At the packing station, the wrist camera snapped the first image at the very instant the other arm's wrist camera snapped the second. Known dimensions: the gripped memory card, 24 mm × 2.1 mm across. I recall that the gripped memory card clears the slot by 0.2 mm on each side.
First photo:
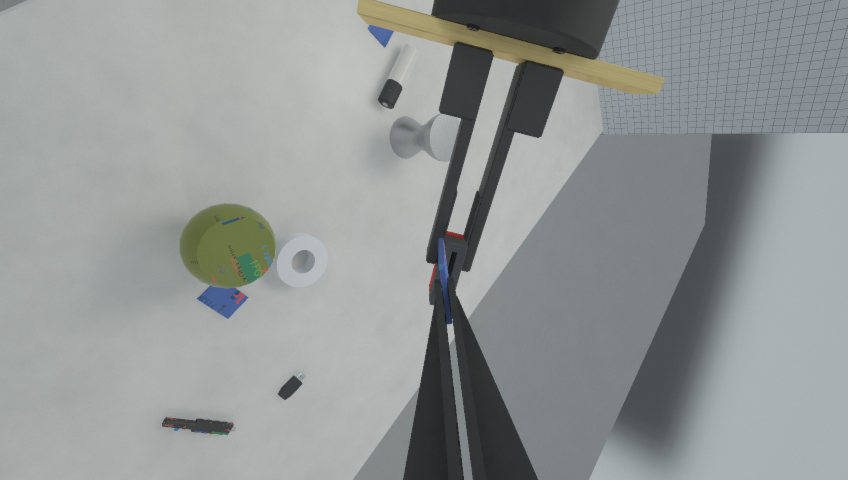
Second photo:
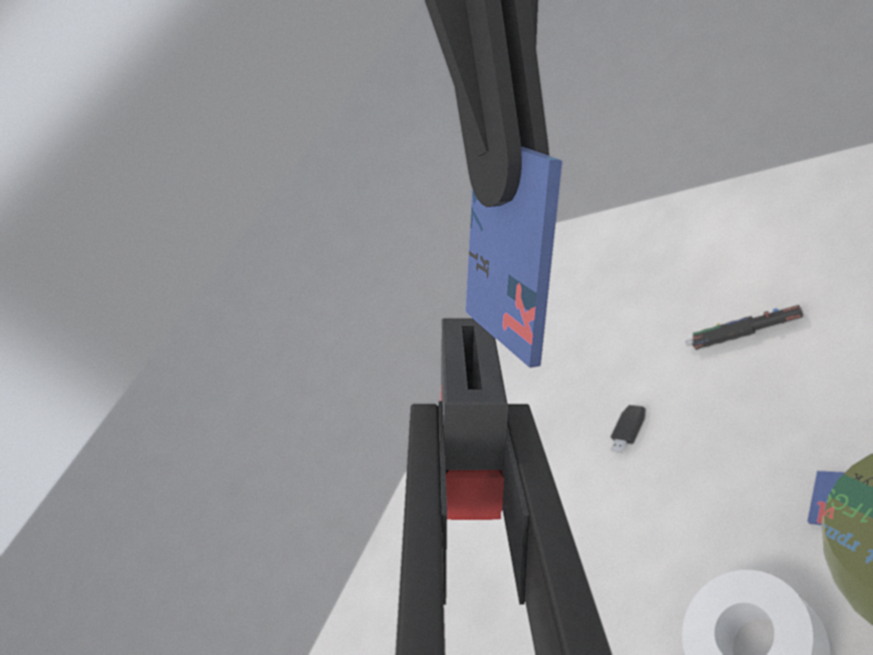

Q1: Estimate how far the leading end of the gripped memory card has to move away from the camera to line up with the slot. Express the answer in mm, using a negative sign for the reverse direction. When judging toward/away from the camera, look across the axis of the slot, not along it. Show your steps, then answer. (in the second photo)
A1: The second photo: leading end at (500, 337), slot at (471, 355)
The first photo: leading end at (444, 263), slot at (448, 276)
Let g be the gap along the axis, d the offset away from the second photo's camera, and s the offset to the right in the second photo
s ≈ 5.0 mm
In the second photo it looks 3.1 mm out along the axis: 0.88 g + 0.48 d - 0.01 s = 3.1
In the first photo it looks -5.8 mm out along the axis: 0.34 g + 0.81 d - 0.47 s = -5.8
Solving: g = 7.7 mm, d = -7.5 mm
Answer: 7.5

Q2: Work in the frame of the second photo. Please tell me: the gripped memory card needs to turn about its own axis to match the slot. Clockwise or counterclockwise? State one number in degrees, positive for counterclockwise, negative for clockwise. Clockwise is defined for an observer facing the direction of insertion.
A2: -22

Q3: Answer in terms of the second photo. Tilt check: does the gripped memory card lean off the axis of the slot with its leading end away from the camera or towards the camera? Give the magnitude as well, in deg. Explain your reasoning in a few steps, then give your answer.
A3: Leading end at (500, 337)
20 mm back along its center line: (508, 223)
If it were straight, that would be at (505, 225)
The difference has a component of 2.3 px away from the camera
At about 1.98 px/mm, that's 2.3 / 1.98 = 1.2 mm
Its rear end leans asin(1.2 / 20) = 3° that way, so its leading end points towards the camera
Answer: Towards, 3 deg

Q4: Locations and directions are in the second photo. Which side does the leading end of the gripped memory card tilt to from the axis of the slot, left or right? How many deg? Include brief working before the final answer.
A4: Leading end at (500, 337)
20 mm back along its center line: (508, 223)
If it were straight, that would be at (505, 225)
The difference has a component of 3.1 px right
At about 6.34 px/mm, that's 3.1 / 6.34 = 0.5 mm
Its rear end leans asin(0.5 / 20) = 1° that way, so its leading end points left
Answer: Left, 1 deg
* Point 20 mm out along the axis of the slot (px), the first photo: (451, 292)
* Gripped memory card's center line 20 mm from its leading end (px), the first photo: (445, 281)
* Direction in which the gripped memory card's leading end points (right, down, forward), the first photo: [0.04, -0.28, 0.96]
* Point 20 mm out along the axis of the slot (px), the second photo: (474, 253)
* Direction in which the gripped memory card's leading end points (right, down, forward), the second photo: [-0.03, 0.92, 0.39]
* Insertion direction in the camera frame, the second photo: [0.00, 0.90, 0.44]
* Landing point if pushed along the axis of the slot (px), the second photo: (498, 377)
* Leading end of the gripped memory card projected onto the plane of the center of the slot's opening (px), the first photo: (443, 258)

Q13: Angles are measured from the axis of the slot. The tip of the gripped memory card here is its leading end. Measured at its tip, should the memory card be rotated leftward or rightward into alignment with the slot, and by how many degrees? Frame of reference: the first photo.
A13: Leftward, 3°

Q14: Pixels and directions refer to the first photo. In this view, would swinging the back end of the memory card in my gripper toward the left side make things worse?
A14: Yes
